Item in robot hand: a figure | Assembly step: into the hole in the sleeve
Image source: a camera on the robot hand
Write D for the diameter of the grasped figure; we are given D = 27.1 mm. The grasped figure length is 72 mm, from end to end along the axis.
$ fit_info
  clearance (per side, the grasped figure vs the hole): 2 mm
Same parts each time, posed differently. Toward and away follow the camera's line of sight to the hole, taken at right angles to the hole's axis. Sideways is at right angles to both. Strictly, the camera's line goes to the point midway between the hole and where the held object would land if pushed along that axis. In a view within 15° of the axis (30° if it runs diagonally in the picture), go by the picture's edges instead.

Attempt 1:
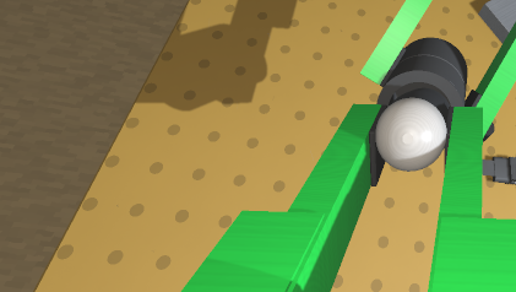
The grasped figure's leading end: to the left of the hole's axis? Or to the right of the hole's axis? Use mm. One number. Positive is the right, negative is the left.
+2
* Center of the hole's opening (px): [419, 111]
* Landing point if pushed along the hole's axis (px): [425, 110]
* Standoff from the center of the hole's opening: 7 mm

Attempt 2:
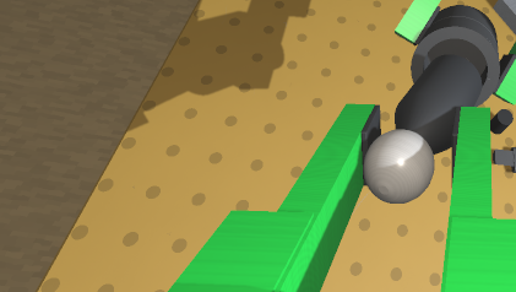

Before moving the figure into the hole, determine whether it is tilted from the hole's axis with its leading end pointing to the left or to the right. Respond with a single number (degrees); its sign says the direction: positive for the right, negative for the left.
+13
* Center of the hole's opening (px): [455, 69]
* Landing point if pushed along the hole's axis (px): [455, 74]
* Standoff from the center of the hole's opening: 9 mm

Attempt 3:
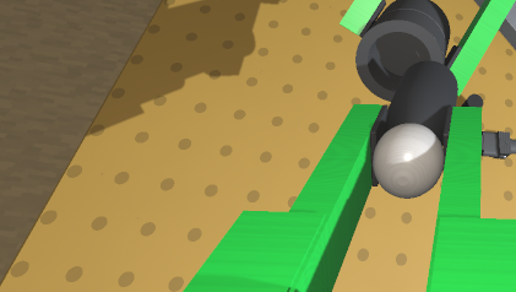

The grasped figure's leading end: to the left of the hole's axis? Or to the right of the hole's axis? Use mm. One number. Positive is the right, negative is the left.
+18

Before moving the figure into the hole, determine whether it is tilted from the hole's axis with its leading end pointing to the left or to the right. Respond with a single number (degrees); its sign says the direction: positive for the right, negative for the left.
0
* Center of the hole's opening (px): [399, 62]
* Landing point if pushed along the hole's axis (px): [431, 78]
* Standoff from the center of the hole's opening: 10 mm

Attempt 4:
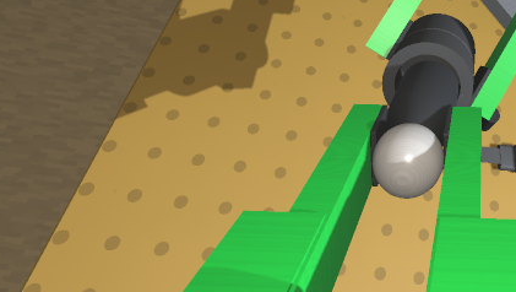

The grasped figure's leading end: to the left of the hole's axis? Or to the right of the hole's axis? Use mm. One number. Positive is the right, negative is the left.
+1

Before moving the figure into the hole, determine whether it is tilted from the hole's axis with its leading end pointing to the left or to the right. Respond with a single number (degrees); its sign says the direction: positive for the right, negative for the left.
0
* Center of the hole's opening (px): [427, 85]
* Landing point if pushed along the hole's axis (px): [429, 87]
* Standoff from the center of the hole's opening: 0 mm

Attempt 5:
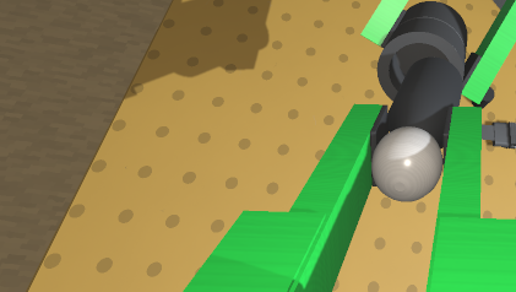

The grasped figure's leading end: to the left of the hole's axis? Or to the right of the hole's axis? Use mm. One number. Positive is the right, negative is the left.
+8

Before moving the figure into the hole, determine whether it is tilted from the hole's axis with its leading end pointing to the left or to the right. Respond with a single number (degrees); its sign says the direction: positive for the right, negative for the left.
+2
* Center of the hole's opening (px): [420, 72]
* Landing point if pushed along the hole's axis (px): [436, 72]
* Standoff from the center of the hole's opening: 12 mm

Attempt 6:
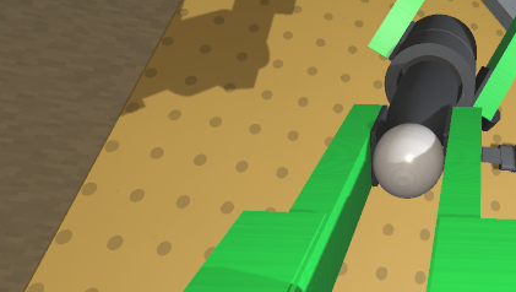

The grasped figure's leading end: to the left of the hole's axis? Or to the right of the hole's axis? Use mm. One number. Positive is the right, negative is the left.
0

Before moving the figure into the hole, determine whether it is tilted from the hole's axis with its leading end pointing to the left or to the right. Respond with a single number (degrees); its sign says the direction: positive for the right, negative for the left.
0
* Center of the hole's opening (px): [429, 86]
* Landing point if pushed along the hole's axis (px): [429, 86]
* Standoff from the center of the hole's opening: 1 mm
